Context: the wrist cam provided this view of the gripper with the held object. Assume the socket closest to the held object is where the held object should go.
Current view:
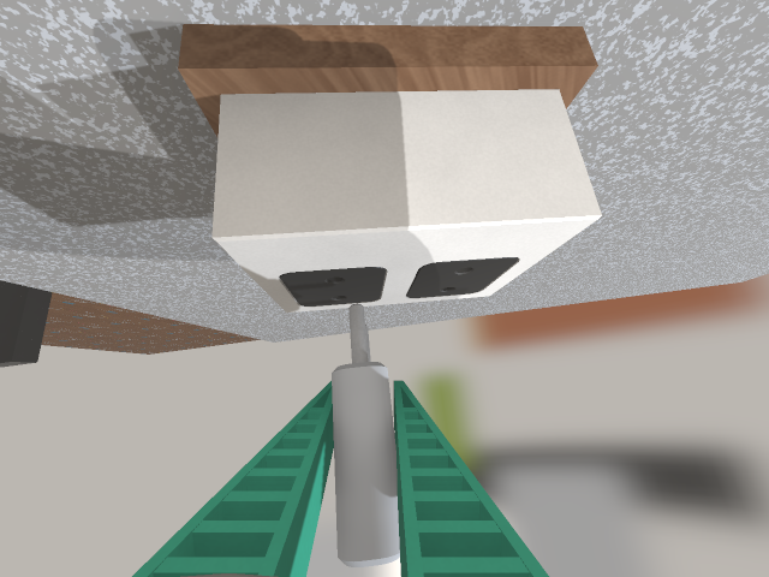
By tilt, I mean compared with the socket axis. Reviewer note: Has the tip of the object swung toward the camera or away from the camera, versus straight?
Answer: The tip has swung 8° away from the camera.

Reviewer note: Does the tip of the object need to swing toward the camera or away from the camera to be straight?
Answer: The tip needs to swing 8° toward the camera.

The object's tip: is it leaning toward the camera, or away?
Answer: away

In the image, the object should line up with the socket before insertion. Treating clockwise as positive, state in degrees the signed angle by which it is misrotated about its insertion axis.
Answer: -4°

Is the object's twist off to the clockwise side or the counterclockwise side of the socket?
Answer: counterclockwise

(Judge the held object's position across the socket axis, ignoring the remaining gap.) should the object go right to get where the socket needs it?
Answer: no

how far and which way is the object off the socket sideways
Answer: 6 mm right

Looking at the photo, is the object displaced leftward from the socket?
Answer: No
